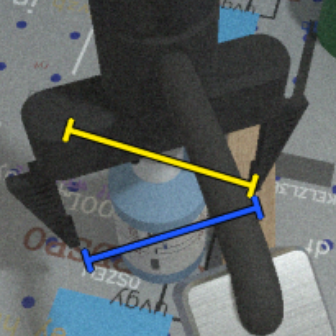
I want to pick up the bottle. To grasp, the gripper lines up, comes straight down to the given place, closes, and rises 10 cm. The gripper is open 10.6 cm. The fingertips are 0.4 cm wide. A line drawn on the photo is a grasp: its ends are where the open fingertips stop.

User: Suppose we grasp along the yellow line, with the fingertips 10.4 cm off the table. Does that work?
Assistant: Yes
